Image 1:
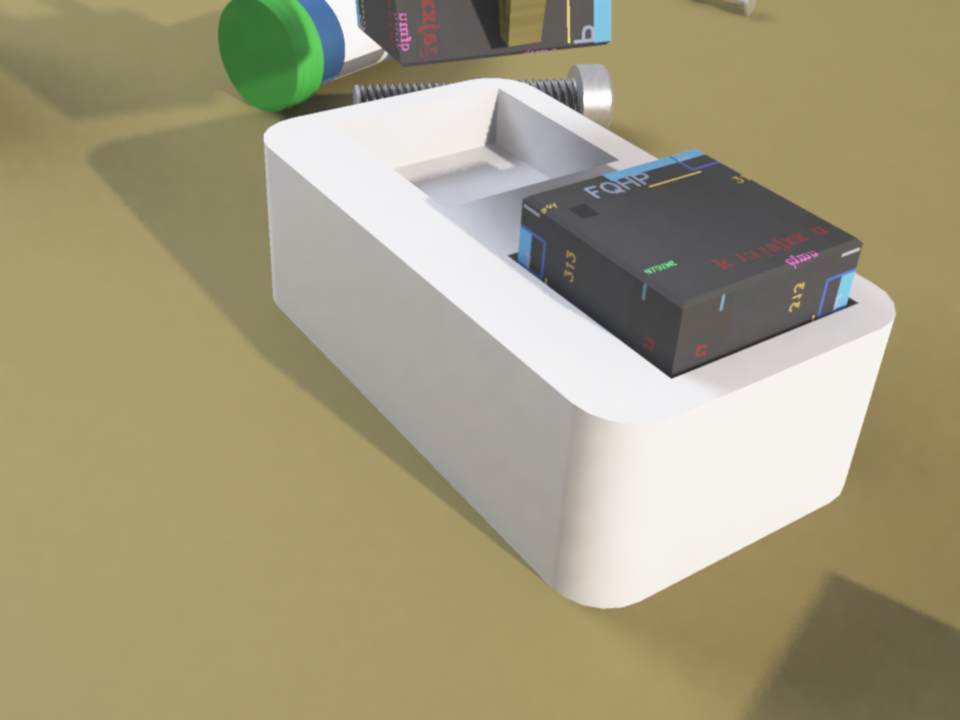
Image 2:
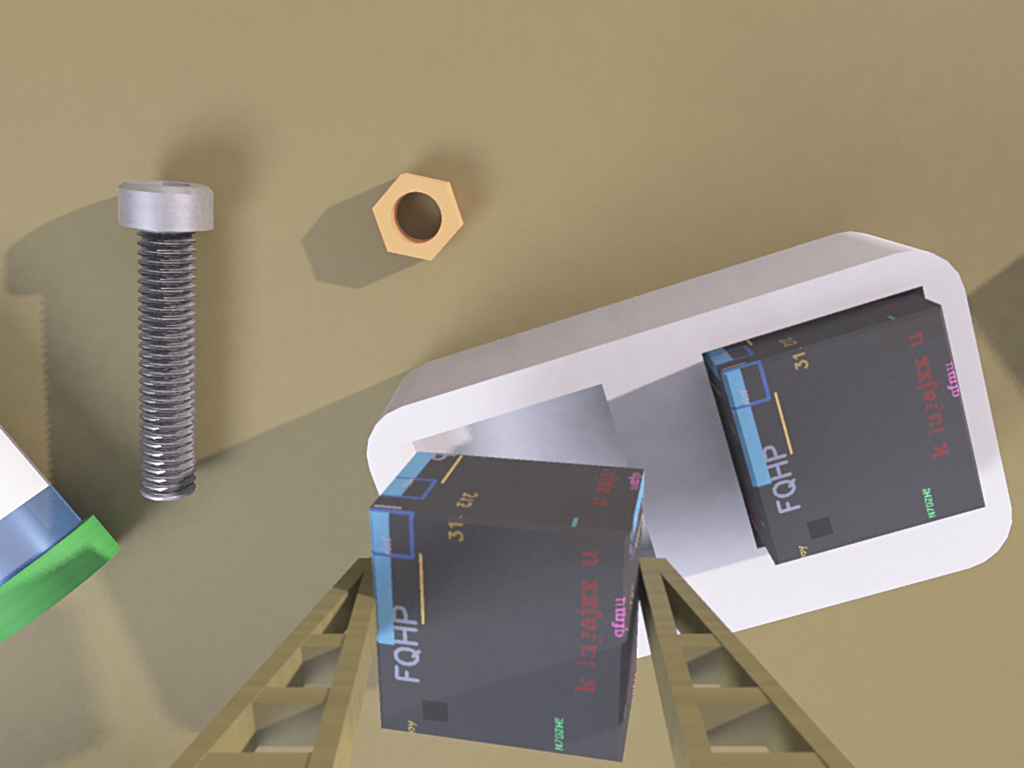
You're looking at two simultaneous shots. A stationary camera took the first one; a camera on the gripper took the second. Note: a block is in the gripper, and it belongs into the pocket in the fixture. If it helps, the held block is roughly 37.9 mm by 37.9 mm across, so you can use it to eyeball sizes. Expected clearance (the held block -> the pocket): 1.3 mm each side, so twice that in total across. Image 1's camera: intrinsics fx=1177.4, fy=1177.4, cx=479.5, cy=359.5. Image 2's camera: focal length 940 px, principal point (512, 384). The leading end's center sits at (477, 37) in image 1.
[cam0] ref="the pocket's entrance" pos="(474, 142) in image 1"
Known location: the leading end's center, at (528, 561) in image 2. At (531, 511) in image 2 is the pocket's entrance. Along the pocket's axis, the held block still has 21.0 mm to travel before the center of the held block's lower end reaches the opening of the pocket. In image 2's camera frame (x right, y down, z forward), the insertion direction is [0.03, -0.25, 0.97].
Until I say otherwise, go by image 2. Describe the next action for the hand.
Swing the block's rear end 10.3° to the right and 3.2° toward the viewer, pivoting on its leading end. Roll it 18.3° anticlockwise, as seen from its rear end. Then slide it straight in.

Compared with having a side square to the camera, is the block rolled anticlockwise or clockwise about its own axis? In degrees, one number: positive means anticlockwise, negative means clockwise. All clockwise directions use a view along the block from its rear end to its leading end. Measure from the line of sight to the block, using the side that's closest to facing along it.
20.1
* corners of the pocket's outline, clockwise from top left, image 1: (333, 124), (498, 87), (619, 160), (444, 208)
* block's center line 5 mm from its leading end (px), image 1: (475, 10)
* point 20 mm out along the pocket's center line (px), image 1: (479, 43)
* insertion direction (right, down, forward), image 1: [-0.05, 0.82, 0.57]
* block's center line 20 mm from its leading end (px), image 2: (502, 623)
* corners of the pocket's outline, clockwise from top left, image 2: (396, 446), (601, 383), (662, 575), (465, 630)
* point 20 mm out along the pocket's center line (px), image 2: (529, 556)
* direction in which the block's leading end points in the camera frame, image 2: [0.21, -0.29, 0.93]
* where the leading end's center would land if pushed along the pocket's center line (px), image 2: (530, 514)
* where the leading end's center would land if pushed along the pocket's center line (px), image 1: (472, 142)
